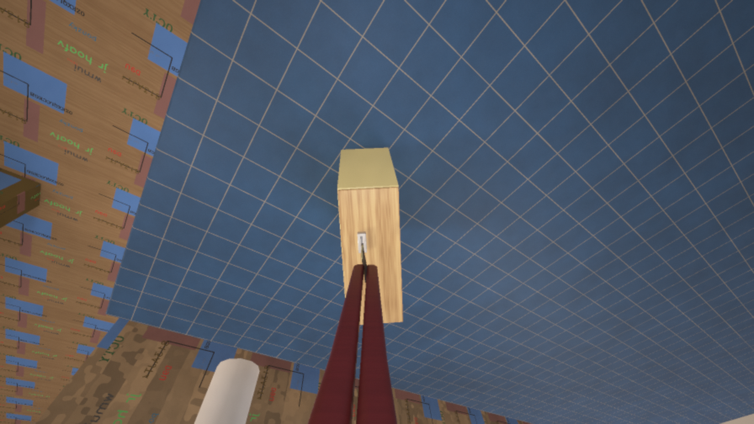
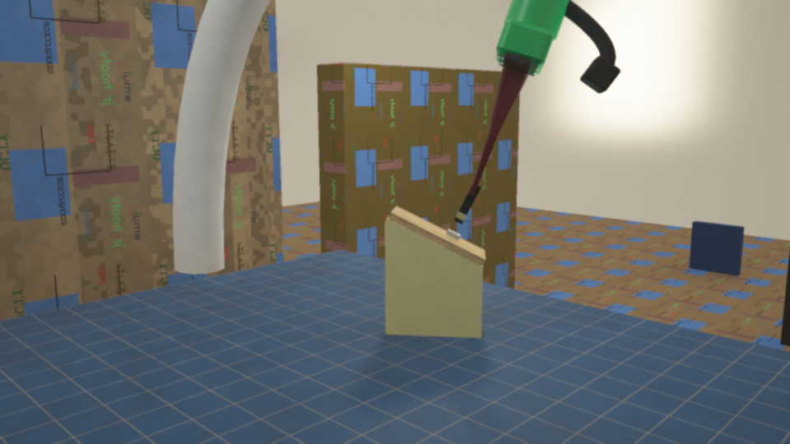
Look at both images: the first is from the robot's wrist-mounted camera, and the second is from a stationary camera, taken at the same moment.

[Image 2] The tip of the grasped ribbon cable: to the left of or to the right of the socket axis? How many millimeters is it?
Left, 1.3 mm
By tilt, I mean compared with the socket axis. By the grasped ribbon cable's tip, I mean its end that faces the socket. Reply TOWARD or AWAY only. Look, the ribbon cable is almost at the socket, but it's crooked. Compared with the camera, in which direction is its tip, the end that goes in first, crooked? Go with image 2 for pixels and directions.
AWAY
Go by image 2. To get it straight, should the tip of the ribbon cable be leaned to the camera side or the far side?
Lean it 3° to the camera side.
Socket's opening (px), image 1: (362, 243)
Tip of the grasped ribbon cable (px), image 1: (361, 249)
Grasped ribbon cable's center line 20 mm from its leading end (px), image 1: (363, 260)
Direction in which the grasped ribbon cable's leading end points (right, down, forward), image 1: [-0.10, -0.16, 0.98]
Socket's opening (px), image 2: (454, 232)
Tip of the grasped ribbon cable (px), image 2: (457, 222)
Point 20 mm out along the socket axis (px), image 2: (463, 213)
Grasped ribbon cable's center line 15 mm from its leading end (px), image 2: (465, 208)
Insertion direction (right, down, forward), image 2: [-0.43, 0.88, 0.20]
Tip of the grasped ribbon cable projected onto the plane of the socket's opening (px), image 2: (453, 231)
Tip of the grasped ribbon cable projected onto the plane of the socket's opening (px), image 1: (361, 245)
